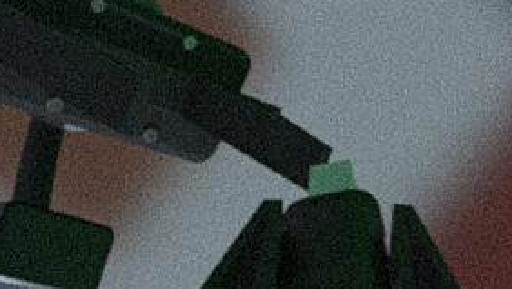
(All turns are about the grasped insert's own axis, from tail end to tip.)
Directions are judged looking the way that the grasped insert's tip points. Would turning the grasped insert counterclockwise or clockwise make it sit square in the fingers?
clockwise

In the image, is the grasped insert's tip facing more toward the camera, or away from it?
away

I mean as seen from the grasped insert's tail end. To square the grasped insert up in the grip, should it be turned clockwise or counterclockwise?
clockwise

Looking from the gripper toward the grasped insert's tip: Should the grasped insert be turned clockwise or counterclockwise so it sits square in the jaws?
clockwise
